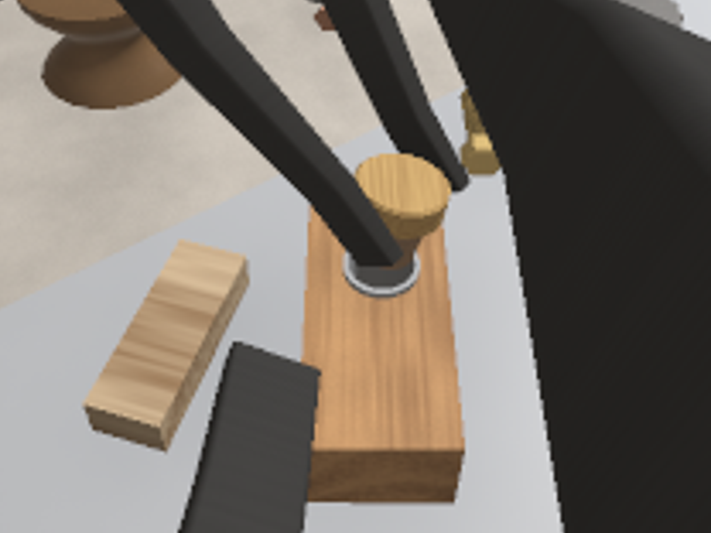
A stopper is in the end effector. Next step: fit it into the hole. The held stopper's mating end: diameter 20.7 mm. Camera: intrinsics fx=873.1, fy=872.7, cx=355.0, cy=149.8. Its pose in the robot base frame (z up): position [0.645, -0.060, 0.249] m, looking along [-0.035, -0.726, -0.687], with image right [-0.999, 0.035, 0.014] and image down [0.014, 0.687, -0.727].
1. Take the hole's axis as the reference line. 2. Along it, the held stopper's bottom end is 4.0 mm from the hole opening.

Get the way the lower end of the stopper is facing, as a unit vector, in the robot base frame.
[0.14, 0.10, -0.99]
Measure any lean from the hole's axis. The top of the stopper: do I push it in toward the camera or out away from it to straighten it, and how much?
In toward the camera, 7 degrees
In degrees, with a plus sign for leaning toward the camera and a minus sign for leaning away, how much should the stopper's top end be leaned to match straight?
+7°
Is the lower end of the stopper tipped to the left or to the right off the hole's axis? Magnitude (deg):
7° left
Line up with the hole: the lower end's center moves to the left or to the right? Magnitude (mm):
1.5 mm left
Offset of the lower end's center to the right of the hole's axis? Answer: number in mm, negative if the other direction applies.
1.5
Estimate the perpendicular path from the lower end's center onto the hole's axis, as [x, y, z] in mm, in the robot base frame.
[1.7, 1.7, 0.0]
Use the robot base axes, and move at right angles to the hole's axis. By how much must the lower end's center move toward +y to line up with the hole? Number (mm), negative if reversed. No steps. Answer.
1.7
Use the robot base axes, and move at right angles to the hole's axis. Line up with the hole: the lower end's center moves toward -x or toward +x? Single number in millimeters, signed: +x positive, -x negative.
1.7
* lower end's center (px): (386, 249)
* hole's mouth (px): (381, 262)
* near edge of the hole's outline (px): (379, 289)
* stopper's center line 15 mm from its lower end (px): (395, 214)
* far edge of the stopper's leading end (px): (387, 231)
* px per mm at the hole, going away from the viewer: 2.5
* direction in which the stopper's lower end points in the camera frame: [-0.15, 0.79, 0.60]
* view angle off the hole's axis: 39°
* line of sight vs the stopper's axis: 47°
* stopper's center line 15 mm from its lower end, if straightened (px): (388, 217)
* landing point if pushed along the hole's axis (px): (386, 258)
